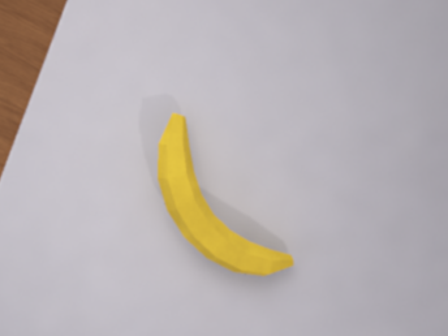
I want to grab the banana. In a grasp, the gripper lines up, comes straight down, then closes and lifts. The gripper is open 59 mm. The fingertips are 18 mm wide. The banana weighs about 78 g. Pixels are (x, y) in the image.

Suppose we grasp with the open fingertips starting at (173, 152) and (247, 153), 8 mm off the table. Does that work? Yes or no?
No
